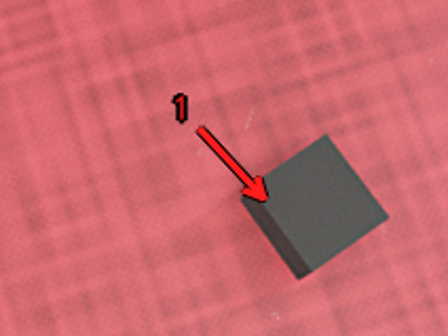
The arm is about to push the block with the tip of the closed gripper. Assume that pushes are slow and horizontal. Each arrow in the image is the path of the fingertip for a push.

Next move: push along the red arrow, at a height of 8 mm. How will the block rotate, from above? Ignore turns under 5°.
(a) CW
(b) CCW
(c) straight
b
